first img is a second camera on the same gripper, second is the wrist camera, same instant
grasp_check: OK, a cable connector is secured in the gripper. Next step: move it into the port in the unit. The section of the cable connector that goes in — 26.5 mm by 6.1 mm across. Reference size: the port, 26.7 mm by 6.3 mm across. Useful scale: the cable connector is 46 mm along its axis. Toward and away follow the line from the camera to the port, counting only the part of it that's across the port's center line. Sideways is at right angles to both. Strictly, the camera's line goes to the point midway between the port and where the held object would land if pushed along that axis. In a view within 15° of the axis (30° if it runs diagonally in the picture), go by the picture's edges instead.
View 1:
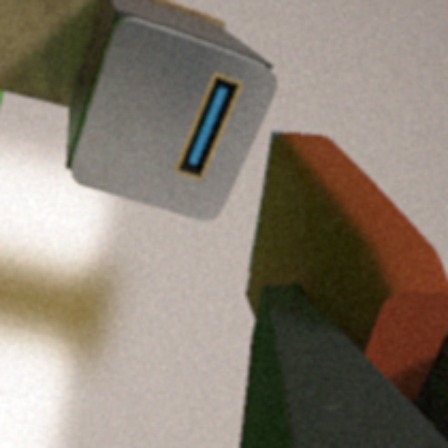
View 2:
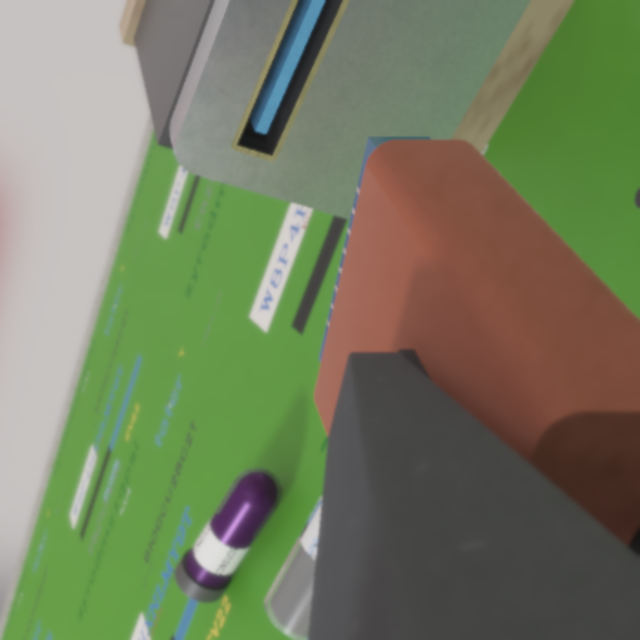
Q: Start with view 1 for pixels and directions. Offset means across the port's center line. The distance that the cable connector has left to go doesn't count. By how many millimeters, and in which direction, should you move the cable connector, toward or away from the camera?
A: 2.6 mm away from the camera
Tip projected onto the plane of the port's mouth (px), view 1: (215, 112)
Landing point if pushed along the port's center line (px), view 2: (277, 96)
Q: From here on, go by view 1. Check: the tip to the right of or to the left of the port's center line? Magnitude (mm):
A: 3.6 mm right
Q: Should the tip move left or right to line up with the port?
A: Left
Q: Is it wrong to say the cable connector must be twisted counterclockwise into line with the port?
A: Yes
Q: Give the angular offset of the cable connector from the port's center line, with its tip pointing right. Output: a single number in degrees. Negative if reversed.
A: 0
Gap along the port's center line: 52.7 mm
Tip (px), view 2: (368, 256)
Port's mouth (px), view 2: (290, 67)
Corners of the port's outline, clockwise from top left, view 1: (216, 76), (239, 84), (200, 177), (177, 170)
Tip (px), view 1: (276, 204)
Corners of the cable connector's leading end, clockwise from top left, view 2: (367, 135), (428, 135), (369, 357), (318, 357)
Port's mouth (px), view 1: (208, 128)
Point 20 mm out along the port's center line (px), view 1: (225, 156)
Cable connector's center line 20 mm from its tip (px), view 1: (314, 266)
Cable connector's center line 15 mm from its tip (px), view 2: (410, 329)
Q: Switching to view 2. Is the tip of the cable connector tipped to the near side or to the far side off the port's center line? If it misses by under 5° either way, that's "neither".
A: neither
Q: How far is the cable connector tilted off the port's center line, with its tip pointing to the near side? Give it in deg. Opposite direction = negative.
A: 0
